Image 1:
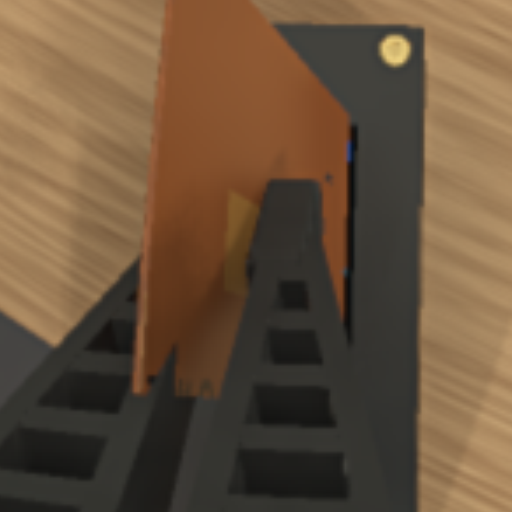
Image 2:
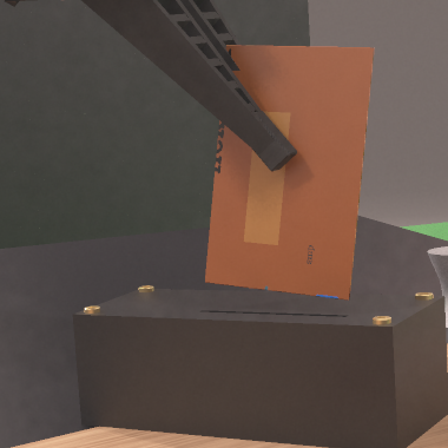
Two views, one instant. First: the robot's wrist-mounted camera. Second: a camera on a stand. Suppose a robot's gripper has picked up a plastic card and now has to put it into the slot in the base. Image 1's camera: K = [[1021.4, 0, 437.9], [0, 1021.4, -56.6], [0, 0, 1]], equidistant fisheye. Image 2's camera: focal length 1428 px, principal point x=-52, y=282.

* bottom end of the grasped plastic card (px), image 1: x=343, y=255
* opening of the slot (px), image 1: x=346, y=265
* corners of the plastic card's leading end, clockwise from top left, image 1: x=345, y=123, x=349, y=123, x=341, y=392, x=337, y=391
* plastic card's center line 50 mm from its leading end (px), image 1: x=257, y=206
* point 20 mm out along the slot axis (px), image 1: x=336, y=262
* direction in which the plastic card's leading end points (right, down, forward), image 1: [0.15, 0.42, 0.89]
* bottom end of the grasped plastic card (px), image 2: x=274, y=291
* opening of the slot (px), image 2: x=271, y=313
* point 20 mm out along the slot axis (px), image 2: x=268, y=258
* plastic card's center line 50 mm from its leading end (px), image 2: x=288, y=149
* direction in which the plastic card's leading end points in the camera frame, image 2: [-0.07, 0.99, 0.09]
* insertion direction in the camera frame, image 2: [0.09, 0.98, 0.16]
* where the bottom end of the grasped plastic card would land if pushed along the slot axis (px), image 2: x=276, y=313
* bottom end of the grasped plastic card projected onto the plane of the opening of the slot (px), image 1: x=346, y=256
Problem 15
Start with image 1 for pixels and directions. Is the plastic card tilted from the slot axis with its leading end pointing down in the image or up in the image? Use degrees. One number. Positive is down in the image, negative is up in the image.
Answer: 6
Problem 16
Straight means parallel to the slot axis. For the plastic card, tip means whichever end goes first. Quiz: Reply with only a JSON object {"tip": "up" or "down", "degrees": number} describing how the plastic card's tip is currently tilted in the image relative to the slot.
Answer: {"tip": "down", "degrees": 6}
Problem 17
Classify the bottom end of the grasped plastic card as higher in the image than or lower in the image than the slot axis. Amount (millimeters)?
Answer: higher, 1.7 mm
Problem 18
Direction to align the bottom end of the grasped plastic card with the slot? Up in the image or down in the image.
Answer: down
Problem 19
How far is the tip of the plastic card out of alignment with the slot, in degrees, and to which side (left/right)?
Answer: 9 degrees, right
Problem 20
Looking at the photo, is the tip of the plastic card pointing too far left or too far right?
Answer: It's pointing too far right.
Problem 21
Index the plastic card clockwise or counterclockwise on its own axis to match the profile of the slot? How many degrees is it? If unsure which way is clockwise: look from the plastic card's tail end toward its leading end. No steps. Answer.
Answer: clockwise, 1°
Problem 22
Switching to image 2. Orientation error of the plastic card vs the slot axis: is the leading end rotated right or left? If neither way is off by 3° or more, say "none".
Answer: left
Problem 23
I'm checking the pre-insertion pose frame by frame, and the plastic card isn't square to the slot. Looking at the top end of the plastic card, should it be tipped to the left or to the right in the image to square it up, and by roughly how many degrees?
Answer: To the left, about 9°
